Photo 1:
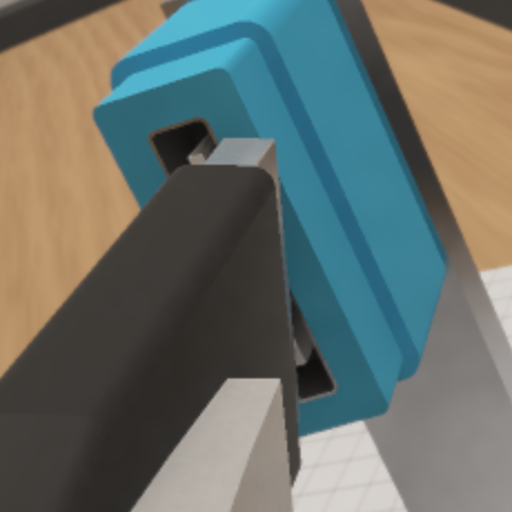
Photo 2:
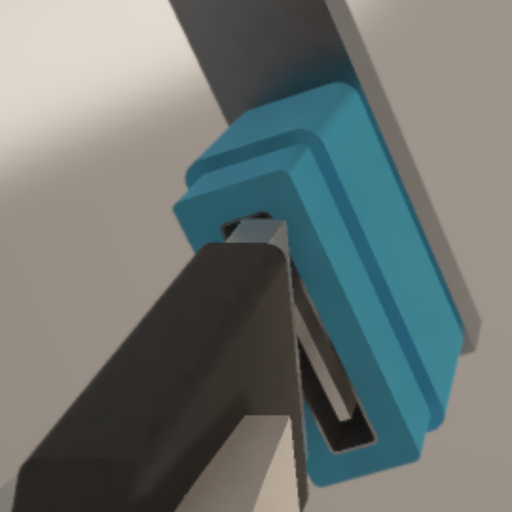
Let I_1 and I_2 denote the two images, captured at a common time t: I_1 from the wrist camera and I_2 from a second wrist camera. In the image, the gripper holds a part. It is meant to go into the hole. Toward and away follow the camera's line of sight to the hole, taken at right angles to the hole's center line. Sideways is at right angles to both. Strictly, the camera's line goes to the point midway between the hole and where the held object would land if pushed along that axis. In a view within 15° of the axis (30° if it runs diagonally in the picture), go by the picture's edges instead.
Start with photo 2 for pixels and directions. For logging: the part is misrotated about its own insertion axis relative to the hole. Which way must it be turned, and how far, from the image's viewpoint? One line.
counterclockwise 19 degrees
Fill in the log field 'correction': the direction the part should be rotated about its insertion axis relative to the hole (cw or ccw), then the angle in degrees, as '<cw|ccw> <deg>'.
ccw 19
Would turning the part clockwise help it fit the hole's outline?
No.
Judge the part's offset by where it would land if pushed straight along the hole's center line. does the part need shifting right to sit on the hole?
yes
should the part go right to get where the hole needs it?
yes
